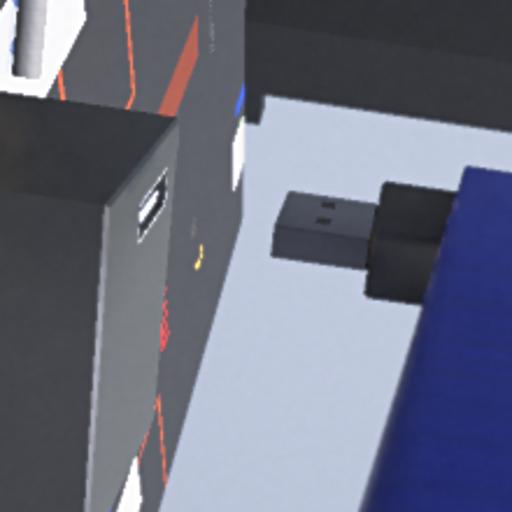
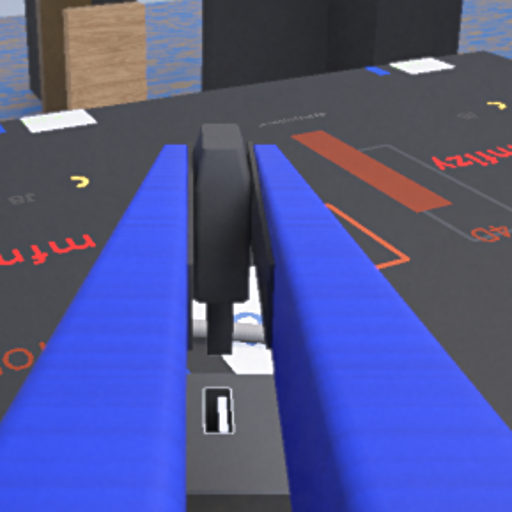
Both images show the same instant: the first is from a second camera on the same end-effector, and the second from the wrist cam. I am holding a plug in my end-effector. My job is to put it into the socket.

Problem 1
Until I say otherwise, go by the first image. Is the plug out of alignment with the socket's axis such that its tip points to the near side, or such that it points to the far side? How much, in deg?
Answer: 0 degrees
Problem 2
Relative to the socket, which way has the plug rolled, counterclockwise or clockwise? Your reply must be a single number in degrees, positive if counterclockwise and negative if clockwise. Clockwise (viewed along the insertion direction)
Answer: 0
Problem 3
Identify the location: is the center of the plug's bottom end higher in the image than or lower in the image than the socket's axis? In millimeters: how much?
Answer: 0 mm
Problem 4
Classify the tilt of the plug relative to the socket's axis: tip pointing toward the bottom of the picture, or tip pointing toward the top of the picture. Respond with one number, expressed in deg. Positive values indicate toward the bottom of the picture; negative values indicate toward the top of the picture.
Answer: 0
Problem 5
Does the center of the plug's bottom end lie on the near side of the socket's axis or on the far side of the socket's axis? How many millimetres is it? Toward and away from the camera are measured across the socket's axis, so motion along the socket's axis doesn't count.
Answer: 0 mm
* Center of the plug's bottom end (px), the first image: (279, 222)
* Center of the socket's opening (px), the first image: (153, 203)
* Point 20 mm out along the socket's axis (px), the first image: (310, 227)
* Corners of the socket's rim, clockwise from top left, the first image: (167, 168), (164, 203), (138, 241), (141, 204)
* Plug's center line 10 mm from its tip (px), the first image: (357, 234)
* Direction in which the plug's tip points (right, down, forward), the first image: [-0.99, -0.15, -0.05]
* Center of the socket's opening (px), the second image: (218, 410)
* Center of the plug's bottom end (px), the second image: (218, 336)
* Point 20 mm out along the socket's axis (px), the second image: (219, 316)
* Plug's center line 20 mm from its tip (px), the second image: (220, 236)
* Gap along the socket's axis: 16 mm
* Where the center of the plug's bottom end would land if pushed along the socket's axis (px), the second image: (218, 410)
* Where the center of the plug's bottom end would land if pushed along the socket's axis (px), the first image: (153, 204)
